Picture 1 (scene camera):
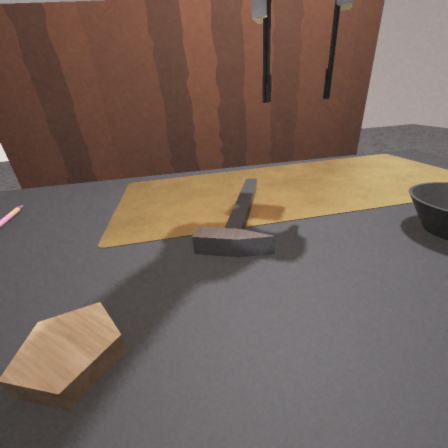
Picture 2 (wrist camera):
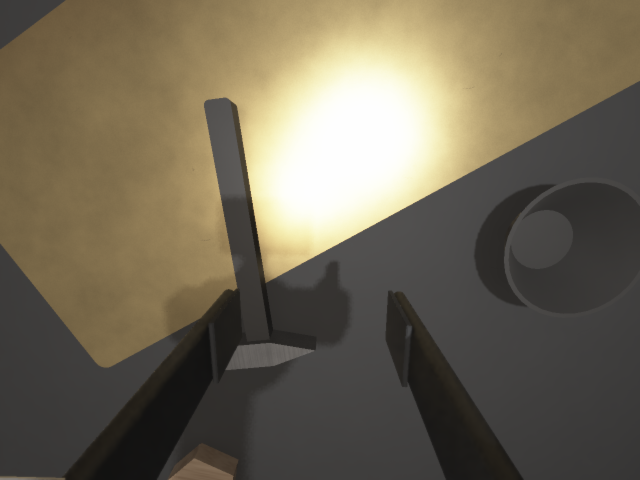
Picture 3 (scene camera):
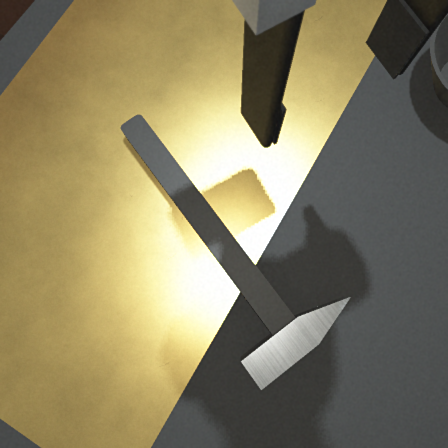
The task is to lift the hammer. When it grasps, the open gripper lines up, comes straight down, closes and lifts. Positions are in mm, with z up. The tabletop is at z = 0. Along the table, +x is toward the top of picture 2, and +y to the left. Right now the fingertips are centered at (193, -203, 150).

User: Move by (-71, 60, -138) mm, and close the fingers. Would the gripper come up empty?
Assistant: No

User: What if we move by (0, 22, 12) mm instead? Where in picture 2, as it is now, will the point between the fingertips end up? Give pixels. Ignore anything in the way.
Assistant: (253, 328)

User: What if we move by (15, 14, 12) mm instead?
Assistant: (272, 291)
